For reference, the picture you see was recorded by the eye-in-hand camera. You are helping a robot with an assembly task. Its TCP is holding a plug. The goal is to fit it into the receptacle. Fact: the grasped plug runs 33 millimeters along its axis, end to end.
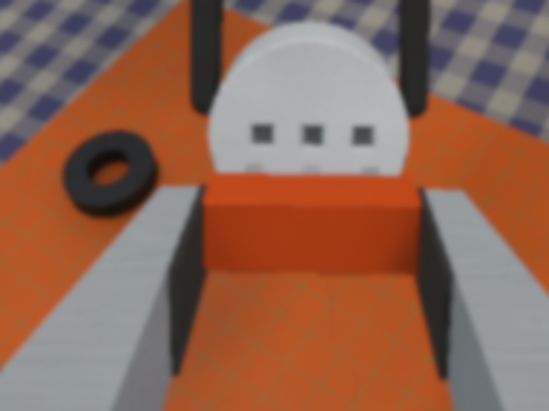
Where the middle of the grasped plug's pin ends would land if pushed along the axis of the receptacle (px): (312, 136)
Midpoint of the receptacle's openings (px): (312, 136)
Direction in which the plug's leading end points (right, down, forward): [0.01, -0.23, 0.97]
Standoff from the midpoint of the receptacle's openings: 25.9 mm
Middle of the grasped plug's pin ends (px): (312, 173)
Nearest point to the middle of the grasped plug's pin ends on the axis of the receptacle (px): (312, 173)
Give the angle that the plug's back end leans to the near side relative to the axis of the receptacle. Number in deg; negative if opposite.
0
